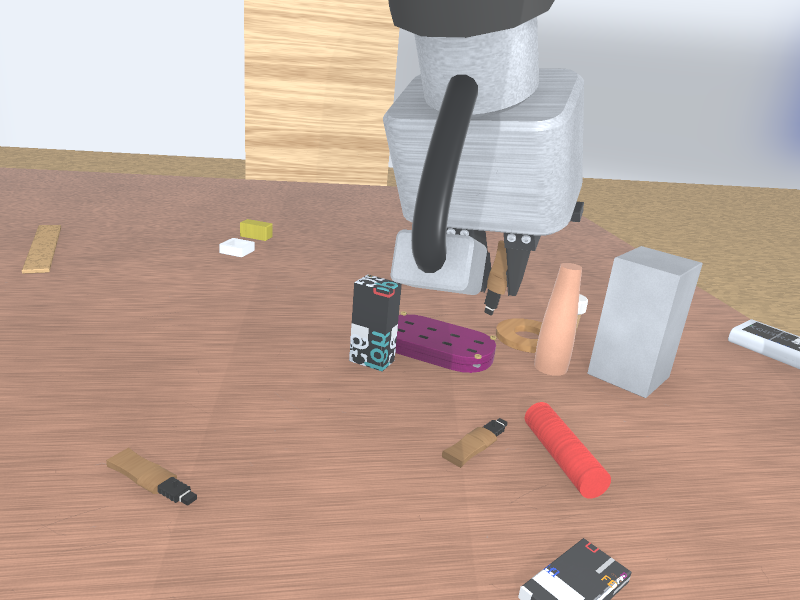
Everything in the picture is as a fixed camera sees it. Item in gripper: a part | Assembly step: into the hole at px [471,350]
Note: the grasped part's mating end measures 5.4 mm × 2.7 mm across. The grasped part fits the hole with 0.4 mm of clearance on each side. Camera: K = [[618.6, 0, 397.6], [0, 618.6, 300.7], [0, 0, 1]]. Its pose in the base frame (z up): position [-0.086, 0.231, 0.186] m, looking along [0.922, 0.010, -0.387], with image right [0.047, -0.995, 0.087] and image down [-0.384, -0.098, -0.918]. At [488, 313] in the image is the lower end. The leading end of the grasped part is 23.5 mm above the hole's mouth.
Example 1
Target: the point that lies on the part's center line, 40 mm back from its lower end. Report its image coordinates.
[505, 255]

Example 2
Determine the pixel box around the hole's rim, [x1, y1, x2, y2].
[466, 348, 477, 352]

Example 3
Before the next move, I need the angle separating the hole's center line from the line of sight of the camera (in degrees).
64°

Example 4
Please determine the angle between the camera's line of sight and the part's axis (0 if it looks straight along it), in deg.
64°

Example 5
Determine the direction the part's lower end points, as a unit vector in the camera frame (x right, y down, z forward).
[-0.18, 0.87, 0.45]

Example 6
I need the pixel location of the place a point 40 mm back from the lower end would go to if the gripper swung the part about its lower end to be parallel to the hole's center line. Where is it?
[497, 252]

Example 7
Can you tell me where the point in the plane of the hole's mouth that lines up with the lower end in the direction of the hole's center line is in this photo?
[483, 346]

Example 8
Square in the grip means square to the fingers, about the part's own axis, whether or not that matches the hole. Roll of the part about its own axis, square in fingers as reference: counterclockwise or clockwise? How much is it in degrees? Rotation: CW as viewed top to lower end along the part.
Hard to tell from this view: somewhere between 32° clockwise and 21° counterclockwise. I'd look again from closer, or from another side.

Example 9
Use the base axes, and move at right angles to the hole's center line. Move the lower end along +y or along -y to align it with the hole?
+y

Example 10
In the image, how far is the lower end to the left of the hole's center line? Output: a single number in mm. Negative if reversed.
-6.8

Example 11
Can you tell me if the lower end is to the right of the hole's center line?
yes

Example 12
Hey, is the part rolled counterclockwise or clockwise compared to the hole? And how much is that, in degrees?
Unclear from this view: somewhere between 32° clockwise and 22° counterclockwise. I'd look again from closer, or from another side.

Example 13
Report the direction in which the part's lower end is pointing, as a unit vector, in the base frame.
[0.07, 0.10, -0.99]

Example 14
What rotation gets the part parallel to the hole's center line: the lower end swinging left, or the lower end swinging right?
right

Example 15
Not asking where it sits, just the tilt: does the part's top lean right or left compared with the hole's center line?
right

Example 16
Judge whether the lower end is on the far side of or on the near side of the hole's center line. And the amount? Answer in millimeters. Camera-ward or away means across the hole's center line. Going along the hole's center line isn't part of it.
far side, 7.9 mm

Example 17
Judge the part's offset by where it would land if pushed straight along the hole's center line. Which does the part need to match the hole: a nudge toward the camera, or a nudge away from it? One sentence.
It needs a nudge toward the camera.

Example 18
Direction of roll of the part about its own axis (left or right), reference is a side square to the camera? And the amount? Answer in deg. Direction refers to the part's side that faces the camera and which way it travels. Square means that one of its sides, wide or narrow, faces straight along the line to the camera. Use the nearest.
Can't tell exactly from this view: somewhere between 64° left and 11° left. A closer look or another angle would help.

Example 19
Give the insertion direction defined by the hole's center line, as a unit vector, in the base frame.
[0.00, 0.00, -1.00]
